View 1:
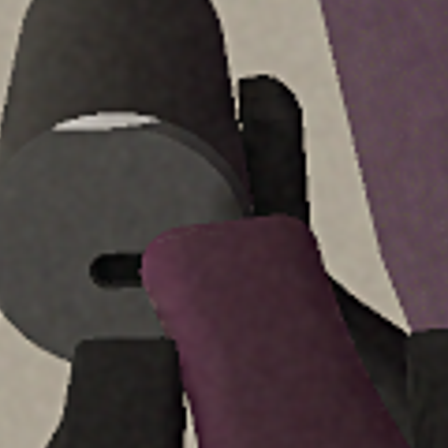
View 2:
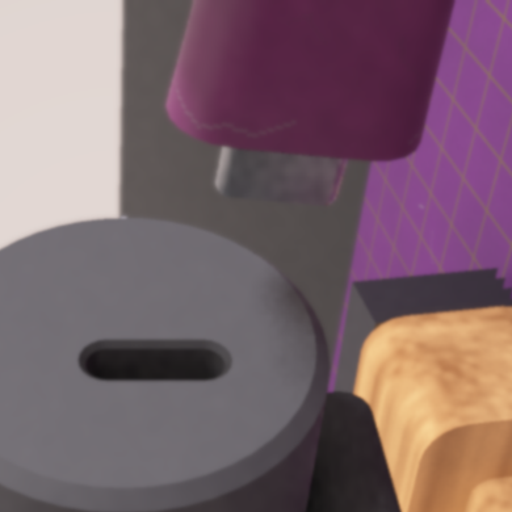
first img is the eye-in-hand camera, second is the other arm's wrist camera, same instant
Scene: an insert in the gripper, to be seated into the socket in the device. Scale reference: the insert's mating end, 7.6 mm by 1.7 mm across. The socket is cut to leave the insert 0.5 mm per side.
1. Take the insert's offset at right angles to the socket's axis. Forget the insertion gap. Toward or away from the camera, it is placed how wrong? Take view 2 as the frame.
Too far away from the camera
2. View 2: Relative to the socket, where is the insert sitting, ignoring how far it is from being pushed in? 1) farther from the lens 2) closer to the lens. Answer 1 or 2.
1
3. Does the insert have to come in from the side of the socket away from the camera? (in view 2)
Yes
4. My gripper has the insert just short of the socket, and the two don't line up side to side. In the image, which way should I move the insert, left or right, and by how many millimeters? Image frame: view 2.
Left, 6.6 mm
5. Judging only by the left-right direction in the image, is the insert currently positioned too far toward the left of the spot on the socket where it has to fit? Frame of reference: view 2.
No
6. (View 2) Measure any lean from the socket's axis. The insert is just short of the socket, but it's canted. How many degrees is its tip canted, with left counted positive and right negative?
+6°
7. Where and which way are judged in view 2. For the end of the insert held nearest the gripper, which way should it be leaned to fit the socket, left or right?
left
